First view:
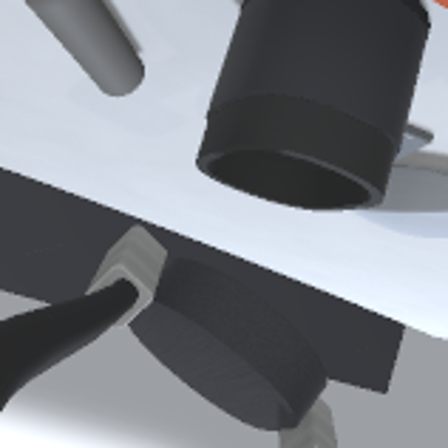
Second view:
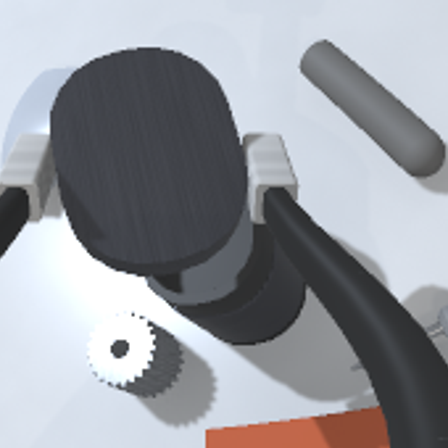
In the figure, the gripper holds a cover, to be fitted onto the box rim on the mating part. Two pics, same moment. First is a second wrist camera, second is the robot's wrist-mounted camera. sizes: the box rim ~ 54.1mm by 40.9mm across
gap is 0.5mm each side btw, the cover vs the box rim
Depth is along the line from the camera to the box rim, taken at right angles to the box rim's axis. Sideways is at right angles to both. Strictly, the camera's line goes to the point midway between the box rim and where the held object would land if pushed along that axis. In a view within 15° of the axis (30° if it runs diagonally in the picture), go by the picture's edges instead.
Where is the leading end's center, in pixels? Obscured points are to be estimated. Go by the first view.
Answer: [235, 331]
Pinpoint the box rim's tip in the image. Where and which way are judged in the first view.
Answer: [285, 182]
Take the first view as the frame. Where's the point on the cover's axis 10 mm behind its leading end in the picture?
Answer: [210, 363]
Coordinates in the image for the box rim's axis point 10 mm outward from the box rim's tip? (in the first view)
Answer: [274, 219]
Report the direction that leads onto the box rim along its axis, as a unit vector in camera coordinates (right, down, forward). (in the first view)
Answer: [0.27, -0.96, 0.00]
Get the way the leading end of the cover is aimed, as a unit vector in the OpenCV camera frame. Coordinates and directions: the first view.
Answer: [0.58, -0.76, 0.27]
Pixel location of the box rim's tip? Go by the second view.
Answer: [198, 221]
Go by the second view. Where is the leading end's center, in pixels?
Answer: [147, 166]
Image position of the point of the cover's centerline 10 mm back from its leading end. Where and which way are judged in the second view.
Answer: [146, 150]
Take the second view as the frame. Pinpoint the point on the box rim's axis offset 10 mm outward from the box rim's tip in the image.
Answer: [185, 208]
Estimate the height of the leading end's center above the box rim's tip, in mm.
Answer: 39.2
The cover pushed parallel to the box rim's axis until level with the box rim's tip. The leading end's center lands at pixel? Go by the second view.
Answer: [206, 225]
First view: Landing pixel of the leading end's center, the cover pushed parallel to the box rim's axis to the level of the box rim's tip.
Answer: [279, 177]
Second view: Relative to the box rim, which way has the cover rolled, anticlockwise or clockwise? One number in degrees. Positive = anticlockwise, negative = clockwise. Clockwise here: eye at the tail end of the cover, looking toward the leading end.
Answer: 14
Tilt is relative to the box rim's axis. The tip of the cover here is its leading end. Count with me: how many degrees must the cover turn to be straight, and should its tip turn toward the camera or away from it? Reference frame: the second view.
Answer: 22 degrees, toward the camera.
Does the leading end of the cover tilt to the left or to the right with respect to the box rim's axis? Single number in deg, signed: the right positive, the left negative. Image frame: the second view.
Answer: -16
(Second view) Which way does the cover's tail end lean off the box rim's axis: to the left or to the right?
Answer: Right
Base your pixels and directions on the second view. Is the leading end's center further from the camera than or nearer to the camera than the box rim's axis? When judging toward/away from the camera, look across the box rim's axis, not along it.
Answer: Nearer
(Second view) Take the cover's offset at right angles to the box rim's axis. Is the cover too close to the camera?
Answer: Yes.
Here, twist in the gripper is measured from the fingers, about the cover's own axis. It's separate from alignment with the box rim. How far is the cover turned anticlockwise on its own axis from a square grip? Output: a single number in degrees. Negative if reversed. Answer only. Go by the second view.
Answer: 13
